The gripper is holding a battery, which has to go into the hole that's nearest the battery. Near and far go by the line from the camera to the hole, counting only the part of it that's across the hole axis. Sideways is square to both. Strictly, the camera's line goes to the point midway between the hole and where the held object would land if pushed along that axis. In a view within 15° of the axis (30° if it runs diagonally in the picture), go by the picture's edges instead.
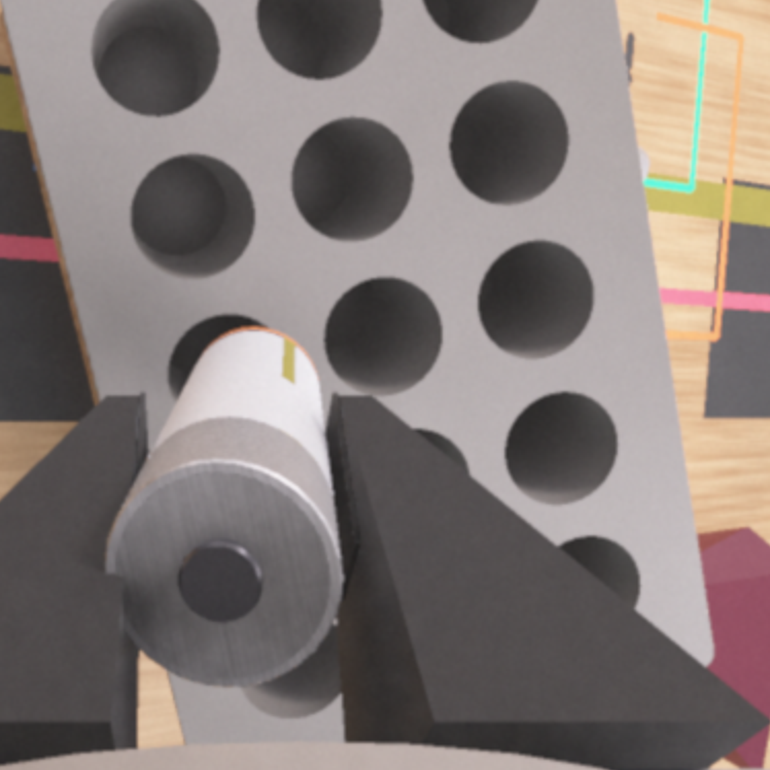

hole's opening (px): [228, 374]
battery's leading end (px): [255, 389]
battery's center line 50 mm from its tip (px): [235, 495]
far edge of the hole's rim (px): [257, 425]
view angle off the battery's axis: 14°
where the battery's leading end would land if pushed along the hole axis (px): [245, 373]
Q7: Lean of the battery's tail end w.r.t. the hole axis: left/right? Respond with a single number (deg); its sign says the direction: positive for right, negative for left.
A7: -9
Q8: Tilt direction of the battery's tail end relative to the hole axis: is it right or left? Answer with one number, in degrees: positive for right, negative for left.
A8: -9
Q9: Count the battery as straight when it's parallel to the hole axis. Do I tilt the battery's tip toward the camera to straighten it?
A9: Yes.
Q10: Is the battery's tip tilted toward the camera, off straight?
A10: No.
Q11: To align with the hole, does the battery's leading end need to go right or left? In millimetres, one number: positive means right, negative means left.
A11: -3
